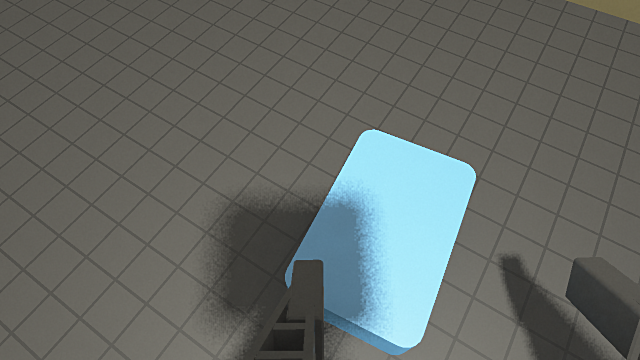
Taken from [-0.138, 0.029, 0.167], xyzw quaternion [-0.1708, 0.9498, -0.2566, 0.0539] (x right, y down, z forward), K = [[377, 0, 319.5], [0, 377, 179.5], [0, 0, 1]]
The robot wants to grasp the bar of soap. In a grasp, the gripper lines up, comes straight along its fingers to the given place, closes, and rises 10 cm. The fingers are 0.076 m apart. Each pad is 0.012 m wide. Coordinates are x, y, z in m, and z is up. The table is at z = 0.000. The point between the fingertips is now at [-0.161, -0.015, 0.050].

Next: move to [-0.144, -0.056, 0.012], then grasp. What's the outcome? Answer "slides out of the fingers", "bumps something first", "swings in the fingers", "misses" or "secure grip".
bumps something first

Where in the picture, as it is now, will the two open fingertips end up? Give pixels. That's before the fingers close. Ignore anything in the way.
[320, 205] and [487, 204]

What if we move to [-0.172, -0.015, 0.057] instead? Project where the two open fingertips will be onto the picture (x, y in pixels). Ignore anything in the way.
[359, 285] and [622, 283]

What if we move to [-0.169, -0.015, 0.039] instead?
[345, 297] and [574, 295]

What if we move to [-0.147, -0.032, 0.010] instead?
[307, 256] and [483, 254]

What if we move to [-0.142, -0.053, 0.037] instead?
[311, 183] and [502, 180]

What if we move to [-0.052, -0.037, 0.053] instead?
[79, 125] and [275, 123]

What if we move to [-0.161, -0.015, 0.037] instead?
[323, 289] and [547, 288]
